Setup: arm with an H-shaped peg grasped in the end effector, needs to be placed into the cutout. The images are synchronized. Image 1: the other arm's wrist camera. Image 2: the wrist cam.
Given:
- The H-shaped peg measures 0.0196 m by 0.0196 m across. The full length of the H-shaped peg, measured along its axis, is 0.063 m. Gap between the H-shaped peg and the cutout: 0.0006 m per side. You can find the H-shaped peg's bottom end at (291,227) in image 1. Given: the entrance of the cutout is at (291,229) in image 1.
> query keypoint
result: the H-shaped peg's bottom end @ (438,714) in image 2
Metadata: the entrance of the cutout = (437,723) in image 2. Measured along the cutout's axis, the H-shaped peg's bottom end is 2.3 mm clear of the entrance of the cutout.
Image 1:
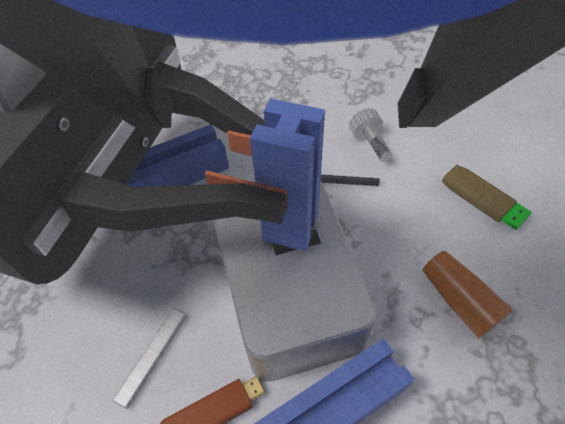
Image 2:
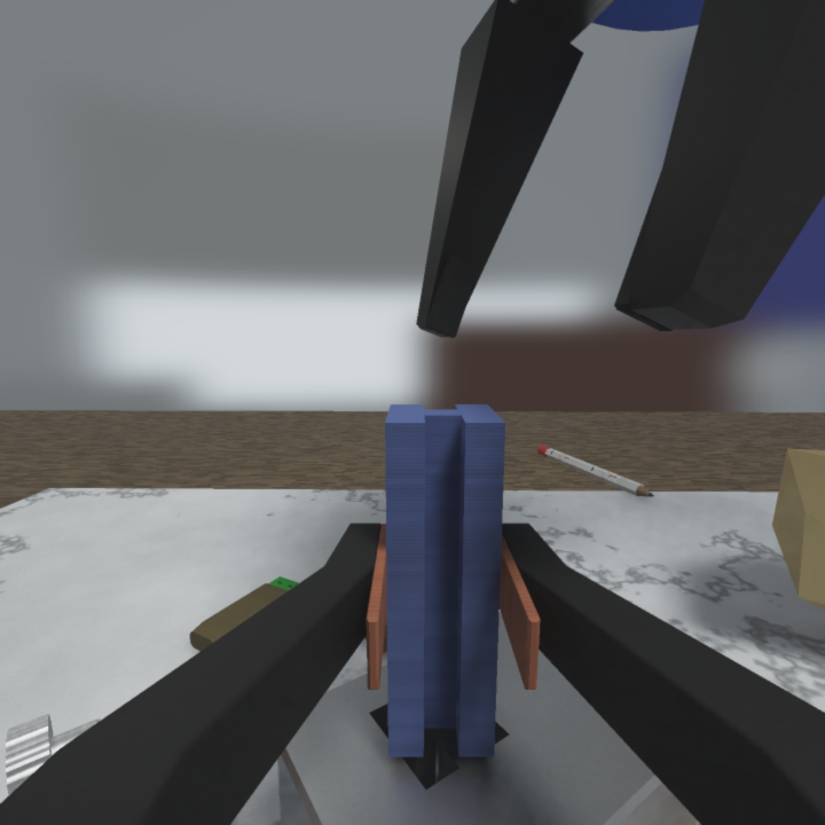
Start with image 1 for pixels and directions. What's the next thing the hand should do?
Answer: Turn the H-shaped peg 34° anticlockwise, as seen from its rear end. Then slide it straight in.

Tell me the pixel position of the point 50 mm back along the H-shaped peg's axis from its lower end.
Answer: (289,150)

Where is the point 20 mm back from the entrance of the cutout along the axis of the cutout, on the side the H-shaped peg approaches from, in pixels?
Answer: (291,203)

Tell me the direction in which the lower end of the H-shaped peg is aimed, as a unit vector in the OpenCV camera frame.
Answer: [0.02, 0.56, 0.83]

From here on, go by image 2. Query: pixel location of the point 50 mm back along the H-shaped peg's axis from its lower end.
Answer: (440,480)

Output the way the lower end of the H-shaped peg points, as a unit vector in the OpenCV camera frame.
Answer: [0.00, 0.99, 0.17]

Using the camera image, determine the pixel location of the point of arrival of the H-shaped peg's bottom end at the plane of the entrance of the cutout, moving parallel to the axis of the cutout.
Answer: (438,724)

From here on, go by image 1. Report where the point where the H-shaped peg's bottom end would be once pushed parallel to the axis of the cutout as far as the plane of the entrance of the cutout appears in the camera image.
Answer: (291,230)
